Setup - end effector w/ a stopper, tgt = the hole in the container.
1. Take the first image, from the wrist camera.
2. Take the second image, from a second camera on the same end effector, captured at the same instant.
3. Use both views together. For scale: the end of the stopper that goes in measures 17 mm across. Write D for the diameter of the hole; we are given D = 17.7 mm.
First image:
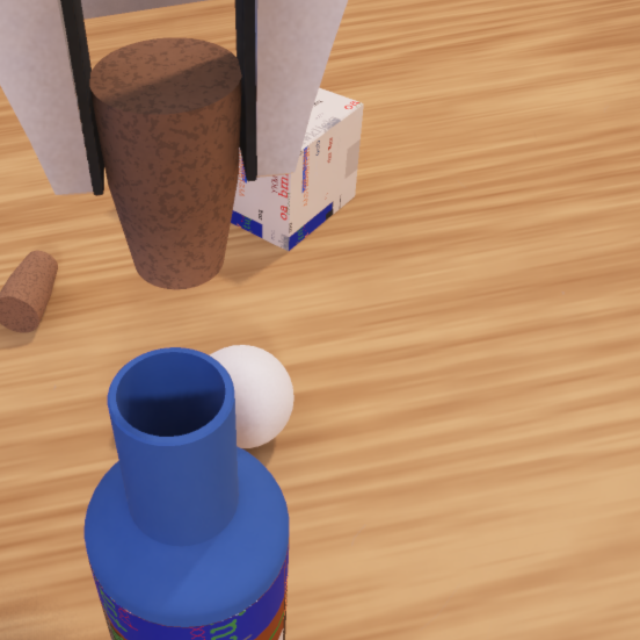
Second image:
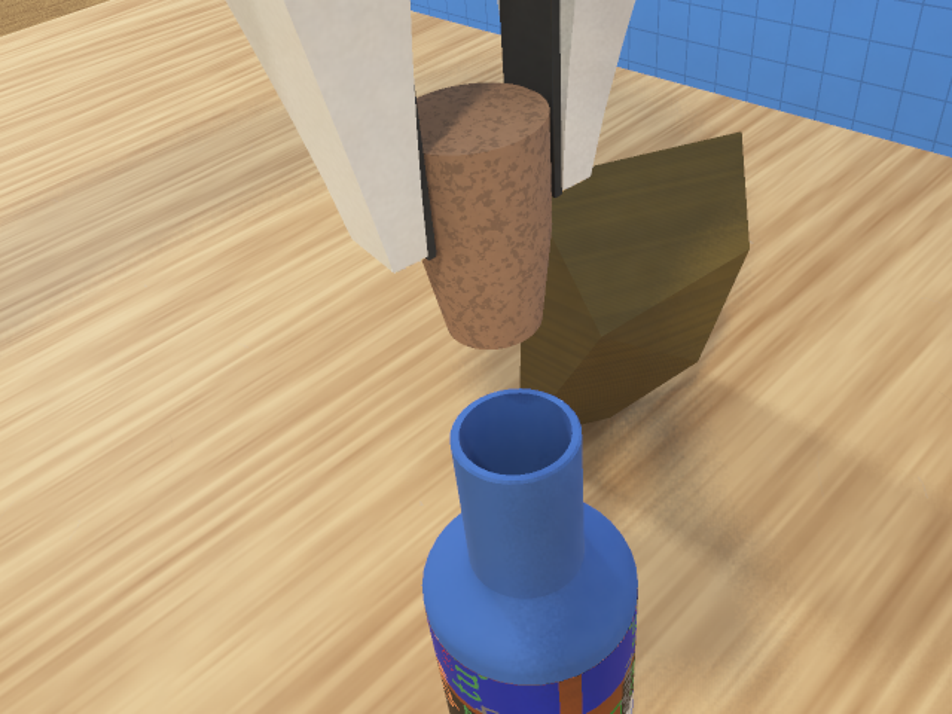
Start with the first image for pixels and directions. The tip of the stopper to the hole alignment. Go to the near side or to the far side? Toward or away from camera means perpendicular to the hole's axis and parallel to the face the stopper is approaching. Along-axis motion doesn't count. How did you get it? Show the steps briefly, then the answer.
The first image: tip at (179, 258), hole at (170, 392)
The second image: tip at (494, 318), hole at (515, 432)
Let g be the gap along the axis, d the offset away from the first image's camera, and s the offset to the right in the first image
s ≈ 3.4 mm
In the first image it looks 18.5 mm out along the axis: 0.65 g + 0.76 d - 0.02 s = 18.5
In the second image it looks 15.2 mm out along the axis: 0.7 g - 0.58 d - 0.43 s = 15.2
Solving: g = 25.8 mm, d = 2.4 mm
Final answer: Near side
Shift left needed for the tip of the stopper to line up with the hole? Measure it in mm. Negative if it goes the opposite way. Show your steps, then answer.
Tip at (179, 258), hole at (170, 392)
Gap along the axis ≈ 25.8 mm
Pushed straight in, it lands at (190, 379)
Its miss has a component of 21.1 px right
Scale that way ≈ 6.16 px/mm
Offset = 21.1 / 6.16 = 3.4 mm
Final answer: 3.4
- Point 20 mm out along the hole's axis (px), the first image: (159, 302)
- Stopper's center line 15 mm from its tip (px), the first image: (172, 170)
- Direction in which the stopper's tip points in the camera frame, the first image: [0.07, 0.71, 0.70]
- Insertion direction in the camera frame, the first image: [0.08, 0.72, 0.69]
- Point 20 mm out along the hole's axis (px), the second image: (505, 332)
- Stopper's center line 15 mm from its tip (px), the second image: (482, 222)
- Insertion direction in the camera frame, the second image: [0.10, 0.76, 0.65]
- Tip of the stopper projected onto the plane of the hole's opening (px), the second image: (508, 451)
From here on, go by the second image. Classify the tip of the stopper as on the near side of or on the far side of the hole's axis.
Near side
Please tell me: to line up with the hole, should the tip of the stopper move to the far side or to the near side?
Far side
